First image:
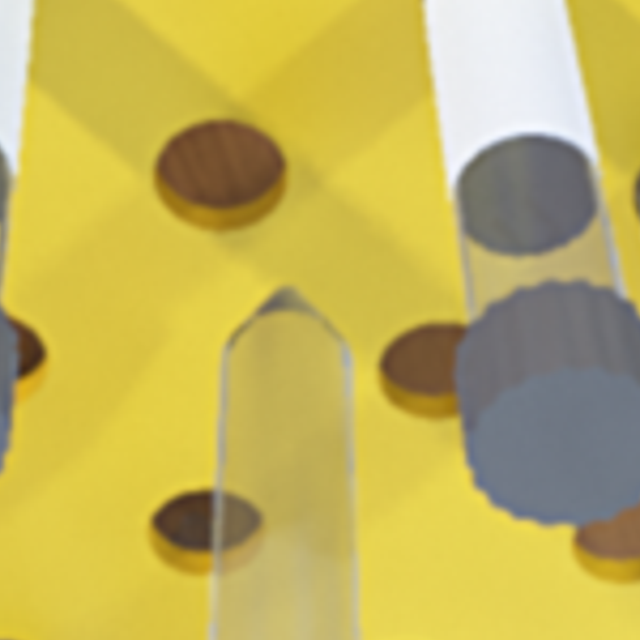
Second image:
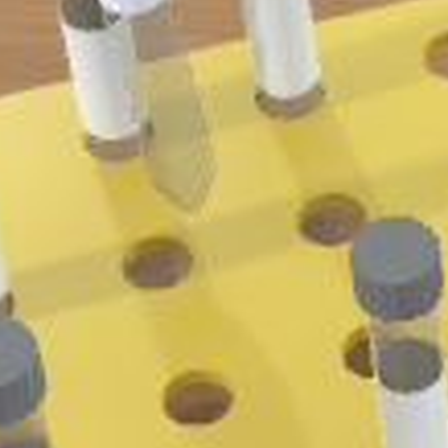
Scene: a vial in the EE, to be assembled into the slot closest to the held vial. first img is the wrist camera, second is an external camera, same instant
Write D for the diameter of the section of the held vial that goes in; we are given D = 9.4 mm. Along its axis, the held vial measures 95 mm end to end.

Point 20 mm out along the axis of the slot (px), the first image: [223, 339]
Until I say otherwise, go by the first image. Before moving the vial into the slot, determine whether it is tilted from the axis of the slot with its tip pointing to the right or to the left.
Right
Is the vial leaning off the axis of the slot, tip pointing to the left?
No
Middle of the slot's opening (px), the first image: [221, 176]
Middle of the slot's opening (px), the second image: [157, 263]
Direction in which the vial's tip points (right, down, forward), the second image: [0.00, 0.64, 0.76]
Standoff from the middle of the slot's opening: 0.94 cm
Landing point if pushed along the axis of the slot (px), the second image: [200, 249]
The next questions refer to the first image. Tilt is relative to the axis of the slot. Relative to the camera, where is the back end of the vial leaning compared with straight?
Toward the camera
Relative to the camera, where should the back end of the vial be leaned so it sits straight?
Away from the camera
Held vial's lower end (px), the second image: [193, 208]
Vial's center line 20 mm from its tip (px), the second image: [168, 118]
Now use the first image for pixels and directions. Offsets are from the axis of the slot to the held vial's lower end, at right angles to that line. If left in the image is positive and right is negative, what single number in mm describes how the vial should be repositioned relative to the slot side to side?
+4.6 mm
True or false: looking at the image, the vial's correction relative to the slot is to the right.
False
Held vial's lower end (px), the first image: [286, 298]
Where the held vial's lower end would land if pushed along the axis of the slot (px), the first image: [283, 224]
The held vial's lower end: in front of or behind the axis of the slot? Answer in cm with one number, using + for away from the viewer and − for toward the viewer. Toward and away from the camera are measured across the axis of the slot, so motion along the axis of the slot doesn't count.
+0.46
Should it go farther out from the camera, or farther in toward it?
Farther in toward the camera, 4.6 mm.
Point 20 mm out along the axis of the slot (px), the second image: [139, 174]
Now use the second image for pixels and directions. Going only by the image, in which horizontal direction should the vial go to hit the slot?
Leftward
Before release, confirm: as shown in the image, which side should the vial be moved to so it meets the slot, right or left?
Left
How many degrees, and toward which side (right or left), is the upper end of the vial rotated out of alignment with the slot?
3° to the left
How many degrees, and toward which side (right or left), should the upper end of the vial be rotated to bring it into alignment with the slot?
3° to the right
